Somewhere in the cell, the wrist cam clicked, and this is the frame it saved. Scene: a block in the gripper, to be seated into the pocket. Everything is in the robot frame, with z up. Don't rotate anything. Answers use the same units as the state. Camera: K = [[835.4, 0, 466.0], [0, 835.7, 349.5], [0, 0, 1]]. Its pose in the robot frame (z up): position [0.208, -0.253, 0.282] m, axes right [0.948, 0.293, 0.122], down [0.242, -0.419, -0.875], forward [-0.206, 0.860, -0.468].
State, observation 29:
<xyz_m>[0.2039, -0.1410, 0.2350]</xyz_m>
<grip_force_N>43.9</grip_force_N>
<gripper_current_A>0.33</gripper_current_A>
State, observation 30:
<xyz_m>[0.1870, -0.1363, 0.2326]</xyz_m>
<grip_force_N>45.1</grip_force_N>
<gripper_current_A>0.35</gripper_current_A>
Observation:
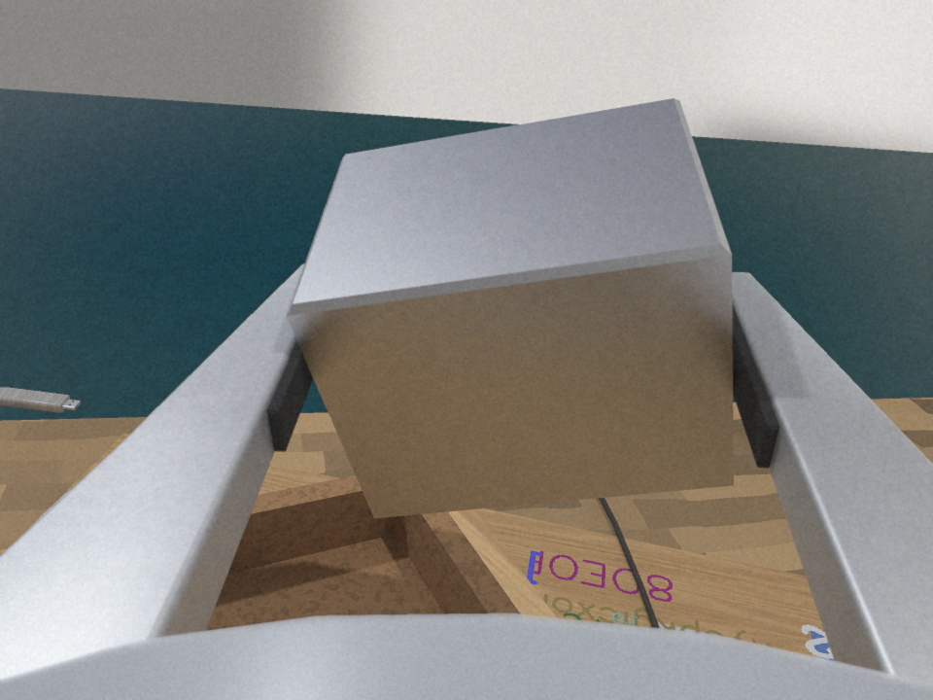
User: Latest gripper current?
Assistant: 0.35 A

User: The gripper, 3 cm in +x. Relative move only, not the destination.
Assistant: [0.0300, 0.0000, 0.0000]
